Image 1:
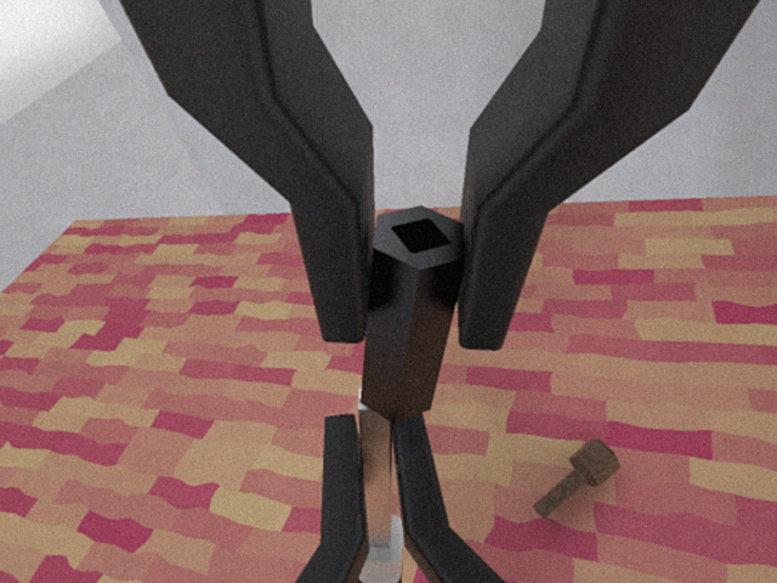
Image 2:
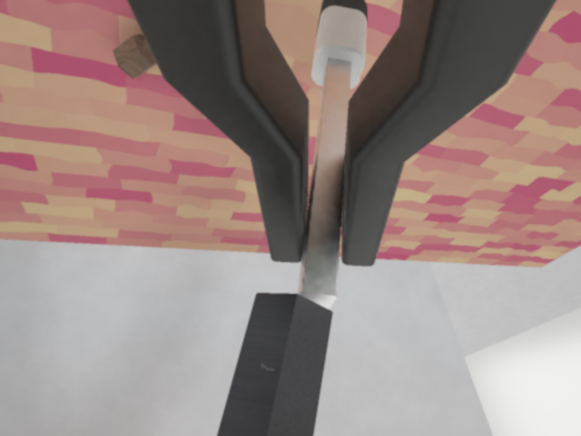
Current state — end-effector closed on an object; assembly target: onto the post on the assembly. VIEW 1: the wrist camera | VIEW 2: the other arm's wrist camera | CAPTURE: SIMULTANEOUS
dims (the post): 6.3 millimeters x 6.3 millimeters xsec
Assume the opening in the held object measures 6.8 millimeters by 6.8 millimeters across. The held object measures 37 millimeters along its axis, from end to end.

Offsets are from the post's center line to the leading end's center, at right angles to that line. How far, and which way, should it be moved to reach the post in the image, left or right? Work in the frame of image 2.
3.9 mm right

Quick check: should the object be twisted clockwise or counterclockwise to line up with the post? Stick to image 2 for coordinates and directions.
clockwise

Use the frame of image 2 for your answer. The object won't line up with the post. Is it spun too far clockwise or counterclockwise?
It's spun 31° too far counterclockwise.

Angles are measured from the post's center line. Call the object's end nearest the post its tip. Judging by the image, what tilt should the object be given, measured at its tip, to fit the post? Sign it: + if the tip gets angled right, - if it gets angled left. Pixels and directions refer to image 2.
-5°

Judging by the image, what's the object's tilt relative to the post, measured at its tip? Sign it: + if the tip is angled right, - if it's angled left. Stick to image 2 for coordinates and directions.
5°

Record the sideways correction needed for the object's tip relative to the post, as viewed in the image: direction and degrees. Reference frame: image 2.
Left, 5°
